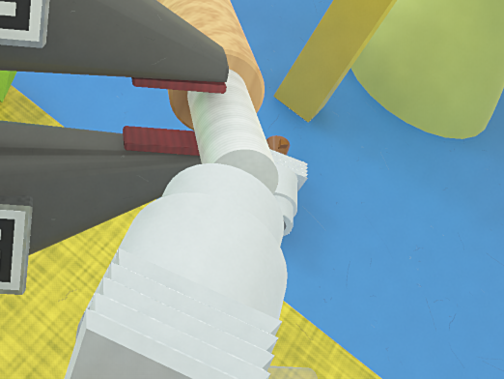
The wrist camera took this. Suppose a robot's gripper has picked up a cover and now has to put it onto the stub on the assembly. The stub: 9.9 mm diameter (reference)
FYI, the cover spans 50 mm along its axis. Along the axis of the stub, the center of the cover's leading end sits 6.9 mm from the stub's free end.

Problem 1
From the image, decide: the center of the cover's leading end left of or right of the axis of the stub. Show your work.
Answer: Leading end at [221, 216], stub at [242, 180]
Gap along the axis ≈ 6.9 mm
Pushed straight on, it lands at [214, 186]
Its miss has a component of 28.2 px left
Scale that way ≈ 7.31 px/mm
Offset = 28.2 / 7.31 = 3.9 mm
Answer: Left

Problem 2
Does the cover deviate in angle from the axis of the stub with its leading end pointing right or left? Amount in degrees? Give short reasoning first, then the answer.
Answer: Leading end at [221, 216]
20 mm back along its center line: [182, 321]
If it were straight, that would be at [247, 326]
The difference has a component of 62.1 px left
At about 9.28 px/mm, that's 62.1 / 9.28 = 6.7 mm
Its tail end leans asin(6.7 / 20) = 20° that way, so its leading end points right
Answer: 20° right

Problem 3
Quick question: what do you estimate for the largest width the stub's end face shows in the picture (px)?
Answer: 72

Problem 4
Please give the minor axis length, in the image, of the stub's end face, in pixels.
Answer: 61

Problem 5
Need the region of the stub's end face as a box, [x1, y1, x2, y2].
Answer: [206, 149, 278, 210]

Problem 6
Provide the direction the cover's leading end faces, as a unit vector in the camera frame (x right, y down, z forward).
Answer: [0.34, -0.37, 0.86]
